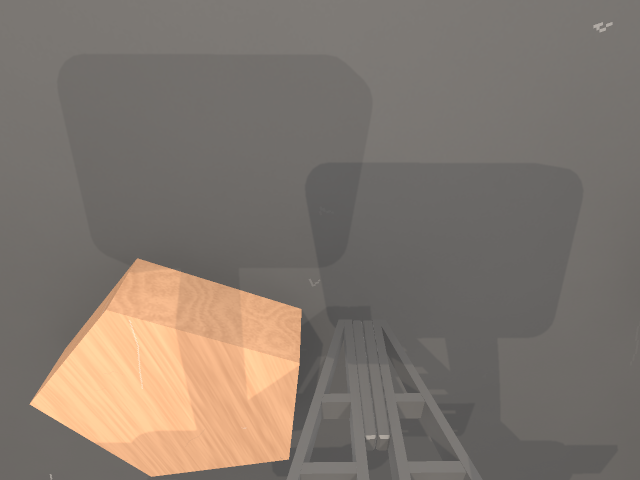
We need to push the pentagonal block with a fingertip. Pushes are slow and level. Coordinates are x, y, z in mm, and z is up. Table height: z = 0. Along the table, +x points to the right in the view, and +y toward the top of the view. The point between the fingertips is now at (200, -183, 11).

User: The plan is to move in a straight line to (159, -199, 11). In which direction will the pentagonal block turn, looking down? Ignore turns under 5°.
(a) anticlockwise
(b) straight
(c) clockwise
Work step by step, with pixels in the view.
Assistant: The push goes from (361, 326) to (208, 367).
In the view, it goes mostly left.
The center of mass is at (187, 381). Projected to the push's height, it's at (185, 386).
The push's line passes above the center of mass.
Pushing left, above the center of mass, turns it counterclockwise.
Answer: a
